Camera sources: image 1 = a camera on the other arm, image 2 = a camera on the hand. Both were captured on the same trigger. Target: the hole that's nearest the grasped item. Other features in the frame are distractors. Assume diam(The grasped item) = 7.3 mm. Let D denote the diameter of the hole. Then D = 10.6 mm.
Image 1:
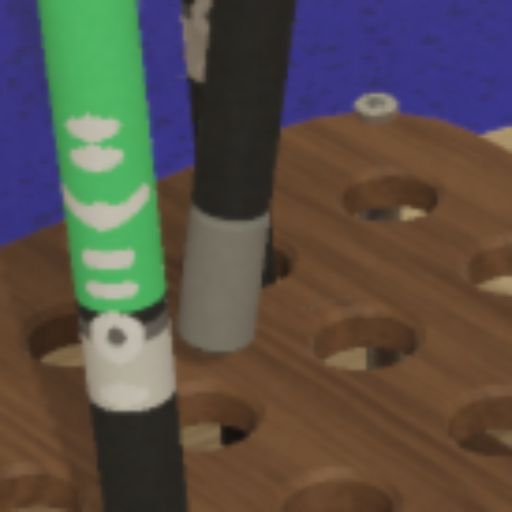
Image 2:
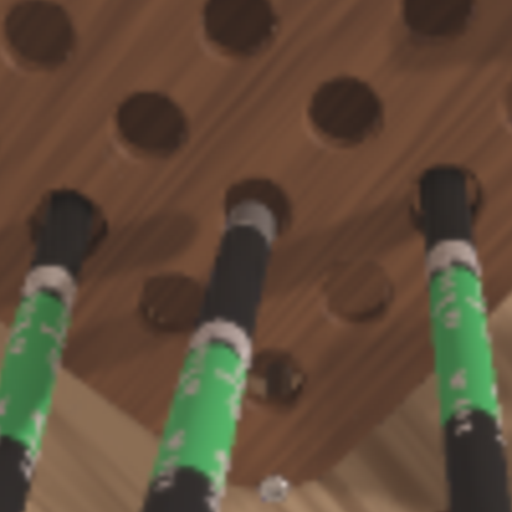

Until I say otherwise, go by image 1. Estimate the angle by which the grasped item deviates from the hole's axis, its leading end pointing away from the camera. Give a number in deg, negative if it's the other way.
1.1
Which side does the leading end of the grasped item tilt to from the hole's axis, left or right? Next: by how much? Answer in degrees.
10.1° left
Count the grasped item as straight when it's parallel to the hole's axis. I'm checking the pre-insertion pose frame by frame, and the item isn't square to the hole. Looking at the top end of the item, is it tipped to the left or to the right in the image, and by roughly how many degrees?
To the right, about 10.1°
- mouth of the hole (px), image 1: [201, 414]
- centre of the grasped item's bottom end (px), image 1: [214, 339]
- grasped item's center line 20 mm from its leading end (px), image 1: [236, 150]
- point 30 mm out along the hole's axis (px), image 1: [174, 134]
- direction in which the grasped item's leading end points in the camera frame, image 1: [-0.14, 0.76, 0.63]
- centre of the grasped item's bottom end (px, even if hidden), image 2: [250, 224]
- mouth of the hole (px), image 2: [254, 213]
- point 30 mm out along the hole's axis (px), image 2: [248, 301]
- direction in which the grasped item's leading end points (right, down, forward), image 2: [0.03, -0.45, 0.89]
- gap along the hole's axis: 8.5 mm
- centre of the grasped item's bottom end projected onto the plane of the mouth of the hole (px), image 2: [252, 201]
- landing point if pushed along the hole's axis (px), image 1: [221, 414]
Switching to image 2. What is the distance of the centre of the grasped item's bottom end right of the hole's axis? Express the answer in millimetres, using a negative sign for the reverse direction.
-0.5
